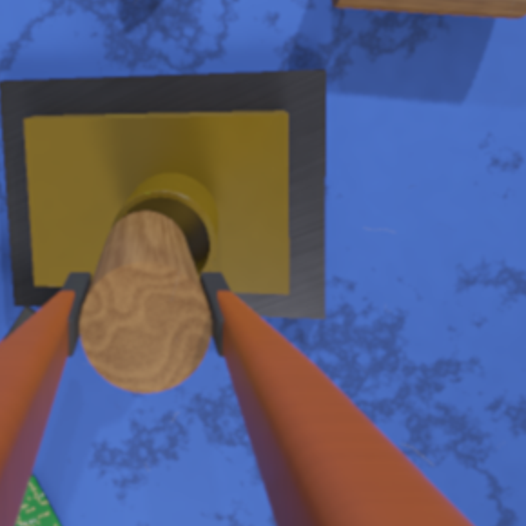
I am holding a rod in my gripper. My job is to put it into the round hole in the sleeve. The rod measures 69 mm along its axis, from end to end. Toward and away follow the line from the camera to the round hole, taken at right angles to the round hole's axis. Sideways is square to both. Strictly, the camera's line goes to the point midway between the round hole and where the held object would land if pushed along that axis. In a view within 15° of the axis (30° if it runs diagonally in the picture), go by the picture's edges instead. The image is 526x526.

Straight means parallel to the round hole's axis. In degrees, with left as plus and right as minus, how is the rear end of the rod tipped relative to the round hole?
-6°
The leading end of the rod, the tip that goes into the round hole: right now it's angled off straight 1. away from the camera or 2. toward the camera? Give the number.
1
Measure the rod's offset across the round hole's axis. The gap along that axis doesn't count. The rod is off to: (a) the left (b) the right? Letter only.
a
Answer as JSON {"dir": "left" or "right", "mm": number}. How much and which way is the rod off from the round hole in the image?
{"dir": "left", "mm": 4.4}
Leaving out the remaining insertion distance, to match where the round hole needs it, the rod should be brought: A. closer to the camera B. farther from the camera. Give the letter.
A
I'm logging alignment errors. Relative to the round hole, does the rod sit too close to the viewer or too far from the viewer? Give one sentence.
It sits too far from the viewer.
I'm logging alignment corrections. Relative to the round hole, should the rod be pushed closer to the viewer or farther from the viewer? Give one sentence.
It should be pushed closer to the viewer.
